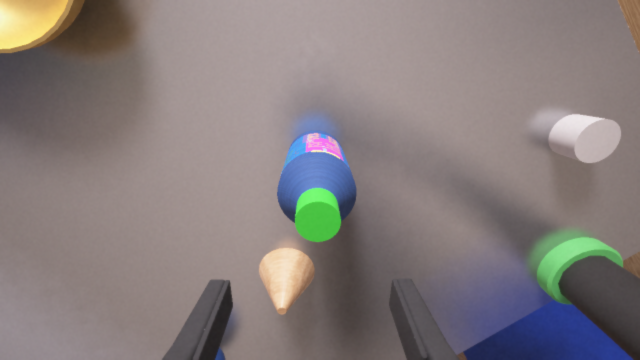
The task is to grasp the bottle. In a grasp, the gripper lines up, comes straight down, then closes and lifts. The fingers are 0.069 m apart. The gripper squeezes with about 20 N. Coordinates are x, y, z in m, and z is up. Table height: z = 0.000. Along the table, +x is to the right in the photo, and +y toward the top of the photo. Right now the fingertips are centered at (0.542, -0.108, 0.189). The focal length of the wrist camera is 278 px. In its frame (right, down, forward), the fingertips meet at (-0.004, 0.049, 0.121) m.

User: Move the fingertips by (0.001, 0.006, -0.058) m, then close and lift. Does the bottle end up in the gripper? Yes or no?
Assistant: Yes

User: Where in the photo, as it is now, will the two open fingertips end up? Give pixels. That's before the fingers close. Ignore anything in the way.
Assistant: (258, 216) and (368, 216)

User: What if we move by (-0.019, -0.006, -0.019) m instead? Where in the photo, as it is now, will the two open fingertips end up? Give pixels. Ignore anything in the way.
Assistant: (205, 274) and (342, 273)

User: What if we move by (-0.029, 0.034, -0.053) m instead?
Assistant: (197, 177) and (320, 177)
